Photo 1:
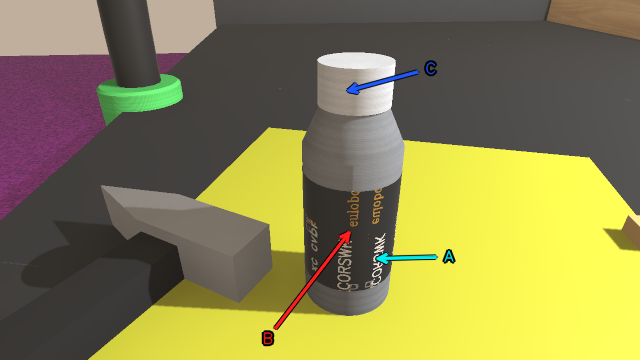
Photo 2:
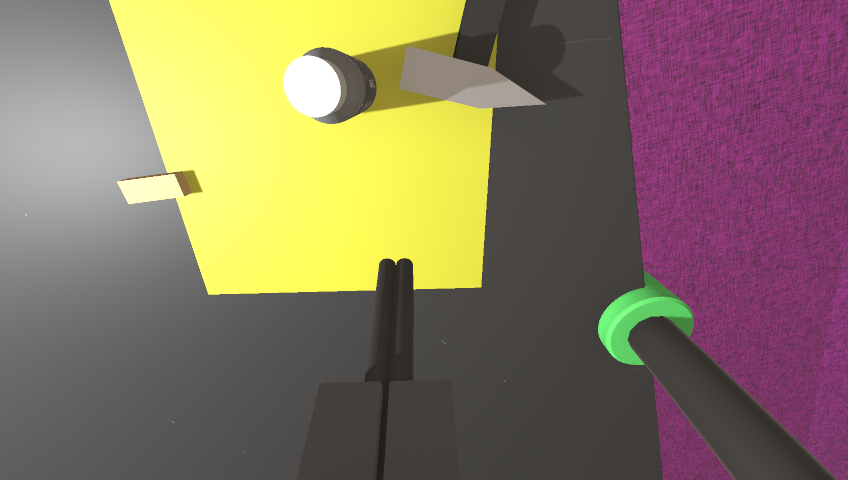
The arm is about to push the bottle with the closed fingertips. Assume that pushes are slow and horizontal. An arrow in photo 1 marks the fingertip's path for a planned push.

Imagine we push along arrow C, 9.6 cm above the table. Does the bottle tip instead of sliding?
Yes
